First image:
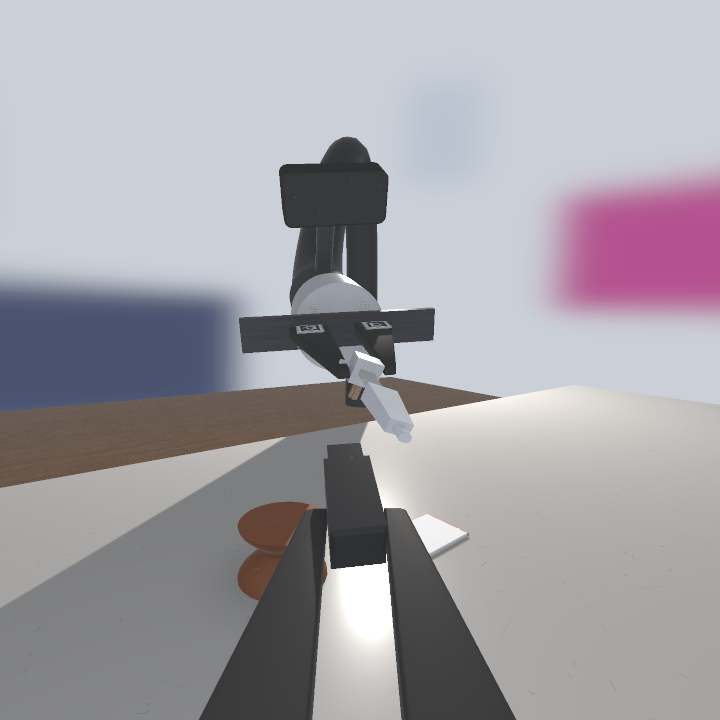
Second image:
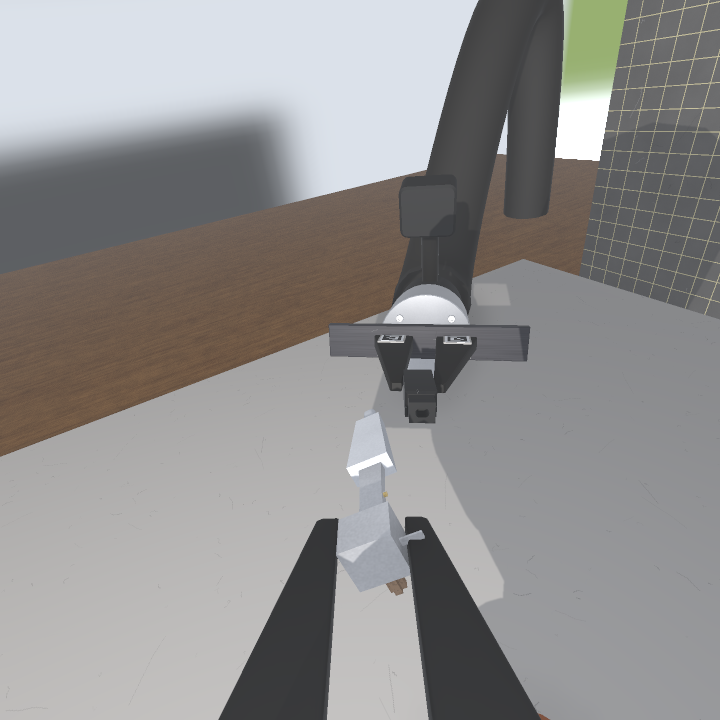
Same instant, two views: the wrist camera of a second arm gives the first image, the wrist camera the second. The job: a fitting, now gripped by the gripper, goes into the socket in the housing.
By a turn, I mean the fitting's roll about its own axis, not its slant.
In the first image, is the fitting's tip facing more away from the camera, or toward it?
toward
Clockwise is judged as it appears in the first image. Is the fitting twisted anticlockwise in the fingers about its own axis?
no
